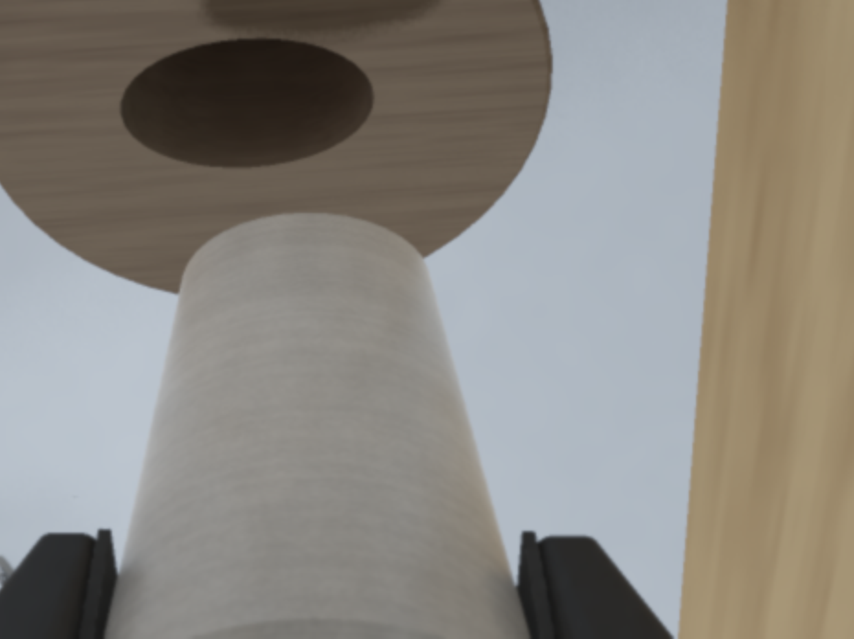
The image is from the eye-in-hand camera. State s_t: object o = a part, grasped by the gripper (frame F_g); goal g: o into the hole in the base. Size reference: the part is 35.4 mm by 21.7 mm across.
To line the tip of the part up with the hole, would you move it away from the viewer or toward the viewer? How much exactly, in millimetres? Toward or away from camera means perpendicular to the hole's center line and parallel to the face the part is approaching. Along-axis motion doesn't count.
8 mm toward
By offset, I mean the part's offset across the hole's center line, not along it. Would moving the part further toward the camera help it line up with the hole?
Yes
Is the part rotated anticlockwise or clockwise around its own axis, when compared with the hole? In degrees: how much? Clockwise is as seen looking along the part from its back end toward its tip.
1° clockwise
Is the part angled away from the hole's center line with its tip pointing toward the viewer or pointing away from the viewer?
away
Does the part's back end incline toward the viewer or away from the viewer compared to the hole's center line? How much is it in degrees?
25° toward
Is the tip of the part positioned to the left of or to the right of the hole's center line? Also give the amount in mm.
7 mm right
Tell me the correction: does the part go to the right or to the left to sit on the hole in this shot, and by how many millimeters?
To the left, 7 millimeters
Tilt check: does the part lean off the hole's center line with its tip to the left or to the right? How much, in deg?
2° right
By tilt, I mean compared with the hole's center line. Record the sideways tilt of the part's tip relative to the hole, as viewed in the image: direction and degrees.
Right, 2°
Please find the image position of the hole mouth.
(247, 105)
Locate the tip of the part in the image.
(305, 281)
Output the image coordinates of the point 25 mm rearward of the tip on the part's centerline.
(307, 359)
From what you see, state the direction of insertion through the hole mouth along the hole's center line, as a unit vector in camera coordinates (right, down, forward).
[-0.03, -0.63, 0.78]
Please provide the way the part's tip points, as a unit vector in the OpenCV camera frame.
[0.04, -0.24, 0.97]
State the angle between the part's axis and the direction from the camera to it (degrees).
22
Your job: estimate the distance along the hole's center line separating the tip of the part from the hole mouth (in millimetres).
31
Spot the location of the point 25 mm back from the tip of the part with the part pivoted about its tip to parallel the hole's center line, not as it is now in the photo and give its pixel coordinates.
(318, 427)
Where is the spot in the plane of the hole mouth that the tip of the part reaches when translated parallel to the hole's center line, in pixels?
(292, 138)
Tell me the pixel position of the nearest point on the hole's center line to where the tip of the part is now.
(254, 248)
